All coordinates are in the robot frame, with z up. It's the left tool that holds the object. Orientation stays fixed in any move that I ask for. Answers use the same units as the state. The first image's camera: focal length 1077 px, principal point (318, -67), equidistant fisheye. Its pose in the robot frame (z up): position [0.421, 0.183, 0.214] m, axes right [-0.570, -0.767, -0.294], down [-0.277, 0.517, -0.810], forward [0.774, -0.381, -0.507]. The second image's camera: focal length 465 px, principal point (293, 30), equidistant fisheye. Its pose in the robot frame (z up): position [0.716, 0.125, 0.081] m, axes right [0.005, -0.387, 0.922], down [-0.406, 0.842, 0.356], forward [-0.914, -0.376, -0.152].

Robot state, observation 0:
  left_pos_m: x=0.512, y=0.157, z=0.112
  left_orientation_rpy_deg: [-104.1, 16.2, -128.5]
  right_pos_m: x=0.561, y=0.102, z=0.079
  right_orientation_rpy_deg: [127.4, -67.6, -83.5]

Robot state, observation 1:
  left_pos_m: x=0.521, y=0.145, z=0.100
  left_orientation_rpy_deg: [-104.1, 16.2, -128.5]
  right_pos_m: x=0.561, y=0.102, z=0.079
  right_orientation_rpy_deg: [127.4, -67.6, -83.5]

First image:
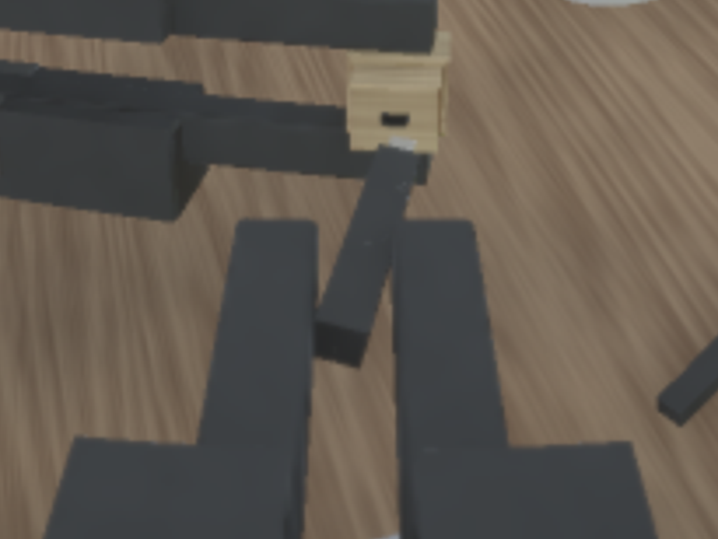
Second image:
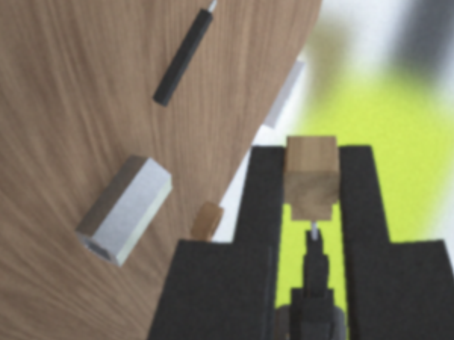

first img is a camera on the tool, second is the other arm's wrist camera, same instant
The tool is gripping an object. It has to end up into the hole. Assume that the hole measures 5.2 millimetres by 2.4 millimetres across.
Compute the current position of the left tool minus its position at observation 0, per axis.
x=0.009, y=-0.012, z=-0.012
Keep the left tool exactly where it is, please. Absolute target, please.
x=0.521, y=0.145, z=0.100
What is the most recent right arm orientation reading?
[127.4, -67.6, -83.5]
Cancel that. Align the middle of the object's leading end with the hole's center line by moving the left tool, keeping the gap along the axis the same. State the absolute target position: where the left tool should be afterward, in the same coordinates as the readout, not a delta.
x=0.522, y=0.147, z=0.100
